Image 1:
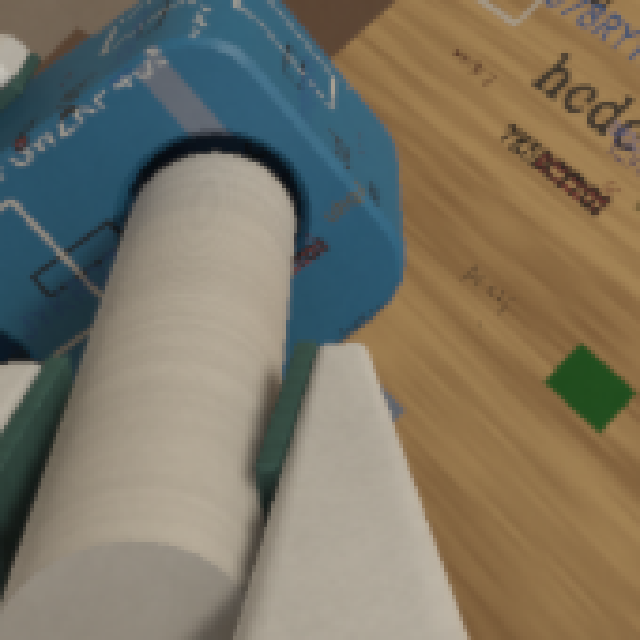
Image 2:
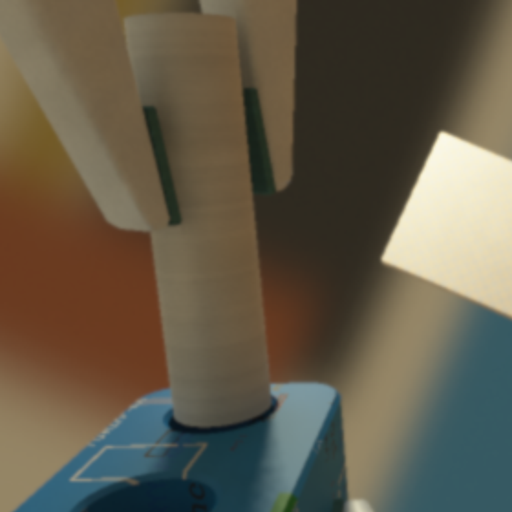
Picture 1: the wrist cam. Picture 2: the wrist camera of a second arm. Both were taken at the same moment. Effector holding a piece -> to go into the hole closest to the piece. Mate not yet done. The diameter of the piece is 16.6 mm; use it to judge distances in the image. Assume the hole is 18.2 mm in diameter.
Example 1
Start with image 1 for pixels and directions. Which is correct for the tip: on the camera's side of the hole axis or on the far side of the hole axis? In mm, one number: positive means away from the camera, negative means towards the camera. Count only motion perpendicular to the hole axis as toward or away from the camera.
1
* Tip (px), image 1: (212, 228)
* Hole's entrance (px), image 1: (213, 219)
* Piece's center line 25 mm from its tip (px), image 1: (188, 347)
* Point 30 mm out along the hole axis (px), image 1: (182, 364)
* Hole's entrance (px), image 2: (221, 410)
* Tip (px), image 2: (223, 407)
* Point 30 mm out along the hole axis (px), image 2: (203, 244)
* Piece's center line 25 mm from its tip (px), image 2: (208, 268)
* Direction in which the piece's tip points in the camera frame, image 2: [0.04, 0.97, 0.22]
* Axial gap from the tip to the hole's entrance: 1 mm
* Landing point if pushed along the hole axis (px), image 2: (224, 411)
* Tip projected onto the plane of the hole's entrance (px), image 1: (213, 225)
